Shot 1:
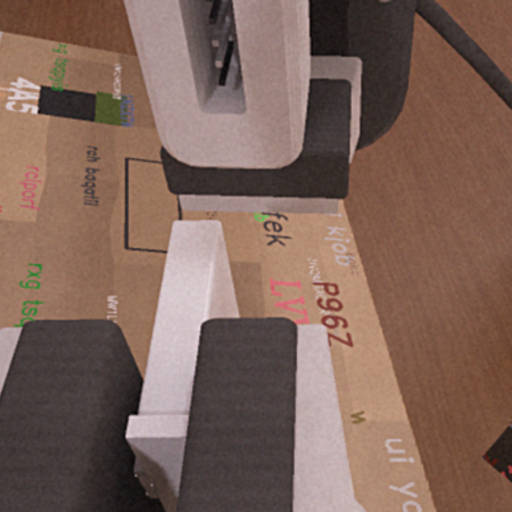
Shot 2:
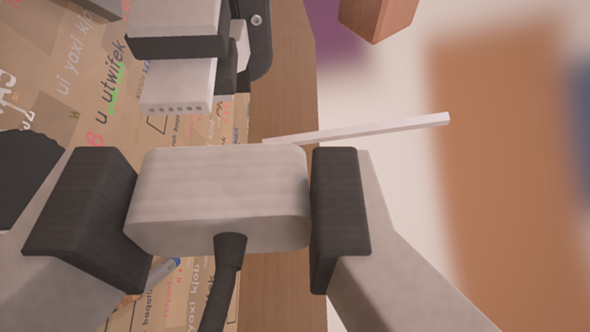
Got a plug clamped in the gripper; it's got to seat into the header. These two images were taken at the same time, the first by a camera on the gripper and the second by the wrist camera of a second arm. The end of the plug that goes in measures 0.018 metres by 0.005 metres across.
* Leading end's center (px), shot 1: (210,277)
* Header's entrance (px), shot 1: (211,39)
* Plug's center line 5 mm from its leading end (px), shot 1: (206,310)
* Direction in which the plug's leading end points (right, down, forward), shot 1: [-0.02, -0.82, 0.57]
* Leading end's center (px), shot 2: (175,109)
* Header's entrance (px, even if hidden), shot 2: (235,166)
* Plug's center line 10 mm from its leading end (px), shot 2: (180,83)
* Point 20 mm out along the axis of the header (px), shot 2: (239,105)
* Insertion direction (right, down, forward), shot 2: [0.06, 0.82, -0.57]
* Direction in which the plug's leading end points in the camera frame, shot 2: [0.06, 0.85, -0.53]
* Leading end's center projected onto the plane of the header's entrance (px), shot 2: (161,169)
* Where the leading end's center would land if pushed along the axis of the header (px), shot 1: (231,165)

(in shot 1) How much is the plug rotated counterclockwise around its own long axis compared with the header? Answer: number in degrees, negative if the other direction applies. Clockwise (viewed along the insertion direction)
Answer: 0

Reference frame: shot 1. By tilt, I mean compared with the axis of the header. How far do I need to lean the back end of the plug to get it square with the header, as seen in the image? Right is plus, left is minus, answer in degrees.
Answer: -3°

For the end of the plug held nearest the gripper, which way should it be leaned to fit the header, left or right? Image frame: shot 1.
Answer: left

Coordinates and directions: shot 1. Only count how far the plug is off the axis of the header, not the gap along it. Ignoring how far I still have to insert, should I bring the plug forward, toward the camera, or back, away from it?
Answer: I should bring it forward.

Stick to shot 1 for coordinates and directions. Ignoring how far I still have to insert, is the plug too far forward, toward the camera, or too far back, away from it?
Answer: It's too far back.

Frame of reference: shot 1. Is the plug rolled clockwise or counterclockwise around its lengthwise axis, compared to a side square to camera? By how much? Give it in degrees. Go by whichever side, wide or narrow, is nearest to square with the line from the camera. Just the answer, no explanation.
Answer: 14 deg counterclockwise
